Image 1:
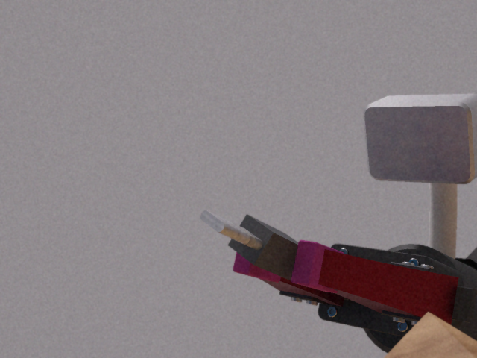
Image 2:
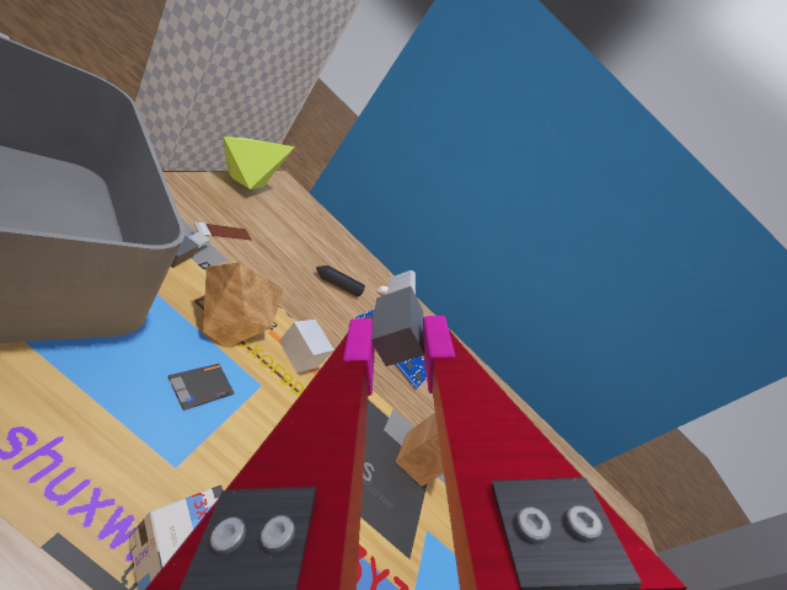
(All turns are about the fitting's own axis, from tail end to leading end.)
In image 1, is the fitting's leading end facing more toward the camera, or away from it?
toward

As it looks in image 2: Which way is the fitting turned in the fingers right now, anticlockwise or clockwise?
anticlockwise
